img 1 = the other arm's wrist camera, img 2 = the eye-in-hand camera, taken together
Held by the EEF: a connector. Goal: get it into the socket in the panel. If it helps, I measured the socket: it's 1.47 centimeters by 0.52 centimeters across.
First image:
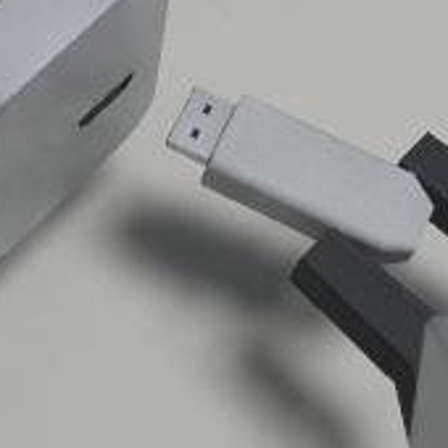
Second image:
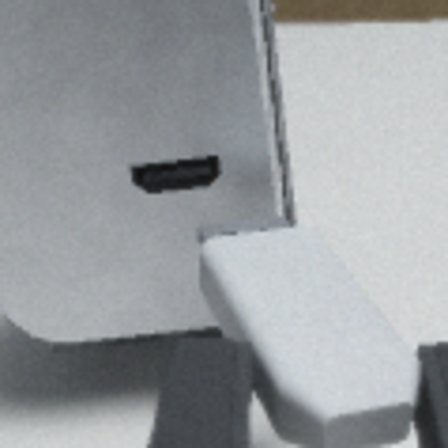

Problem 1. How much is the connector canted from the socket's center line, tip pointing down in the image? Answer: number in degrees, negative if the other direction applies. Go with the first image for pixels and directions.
15

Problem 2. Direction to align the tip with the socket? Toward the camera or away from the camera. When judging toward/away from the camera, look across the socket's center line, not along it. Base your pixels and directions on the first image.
toward

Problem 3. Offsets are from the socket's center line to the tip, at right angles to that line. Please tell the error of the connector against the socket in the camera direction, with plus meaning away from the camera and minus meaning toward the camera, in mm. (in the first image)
+9.8 mm

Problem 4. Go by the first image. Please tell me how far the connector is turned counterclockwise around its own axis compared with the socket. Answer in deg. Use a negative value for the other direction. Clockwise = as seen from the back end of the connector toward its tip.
-8

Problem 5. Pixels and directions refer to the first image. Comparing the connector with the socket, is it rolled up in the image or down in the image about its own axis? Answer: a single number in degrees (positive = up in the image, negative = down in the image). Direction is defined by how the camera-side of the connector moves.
8

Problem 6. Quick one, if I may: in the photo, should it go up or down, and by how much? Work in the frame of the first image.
Down, 6.7 mm

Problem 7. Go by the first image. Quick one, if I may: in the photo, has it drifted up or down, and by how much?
Up, 6.7 mm

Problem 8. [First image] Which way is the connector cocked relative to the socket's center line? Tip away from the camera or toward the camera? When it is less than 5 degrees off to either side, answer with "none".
toward

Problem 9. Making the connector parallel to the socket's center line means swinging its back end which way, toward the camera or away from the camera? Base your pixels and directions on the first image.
toward

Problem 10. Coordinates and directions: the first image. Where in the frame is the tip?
(178,117)

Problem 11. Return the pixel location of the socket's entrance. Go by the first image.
(105,101)

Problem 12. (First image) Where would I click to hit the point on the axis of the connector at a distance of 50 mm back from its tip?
(415,231)

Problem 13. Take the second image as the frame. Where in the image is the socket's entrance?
(176,175)

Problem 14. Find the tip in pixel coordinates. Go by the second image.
(240,233)

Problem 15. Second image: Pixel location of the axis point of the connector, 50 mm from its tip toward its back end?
(365,425)

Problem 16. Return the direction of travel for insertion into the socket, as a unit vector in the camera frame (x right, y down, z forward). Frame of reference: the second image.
[0.00, -0.55, 0.84]

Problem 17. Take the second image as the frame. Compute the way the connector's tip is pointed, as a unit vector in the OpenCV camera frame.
[-0.32, -0.56, 0.77]

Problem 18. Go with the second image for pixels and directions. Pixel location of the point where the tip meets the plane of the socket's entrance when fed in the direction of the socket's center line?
(241,205)

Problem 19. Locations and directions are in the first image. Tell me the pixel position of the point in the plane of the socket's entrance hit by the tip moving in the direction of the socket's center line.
(139,84)
